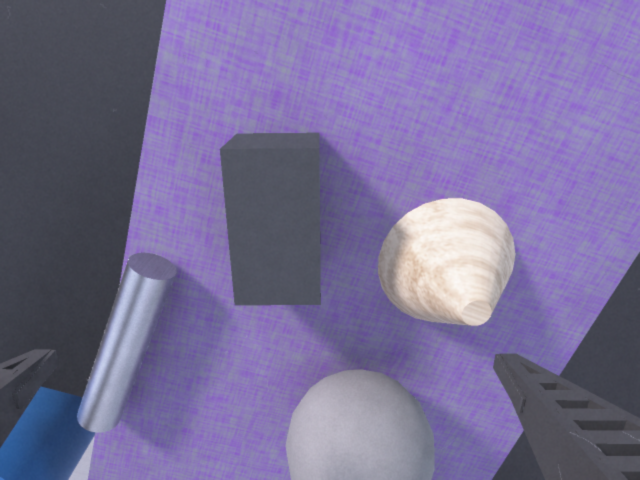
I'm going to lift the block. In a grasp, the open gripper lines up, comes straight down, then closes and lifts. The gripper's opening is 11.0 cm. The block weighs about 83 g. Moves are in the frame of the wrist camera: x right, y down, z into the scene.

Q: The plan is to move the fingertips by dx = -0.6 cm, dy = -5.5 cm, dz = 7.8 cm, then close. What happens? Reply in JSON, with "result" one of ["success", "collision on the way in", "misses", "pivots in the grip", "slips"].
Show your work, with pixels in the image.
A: Open fingertips: [151, 179] and [408, 182]
Their height above the table: 1.7 cm
Way in: clear.
The fingers overlap it by 2.0 cm from their tips.
Width at the pads: 3.6 cm
Once gripped, the pads press on it head-on.
Weight: about 83 g
Center of mass: [277, 217], 1.6 cm horizontally from the middle of where it's gripped
The pads can hold that.
Answer: {"result": "success"}

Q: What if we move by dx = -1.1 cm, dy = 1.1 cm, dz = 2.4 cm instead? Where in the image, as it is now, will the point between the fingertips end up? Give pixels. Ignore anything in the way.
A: [249, 373]

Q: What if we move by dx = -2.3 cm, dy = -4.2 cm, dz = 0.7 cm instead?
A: [193, 193]
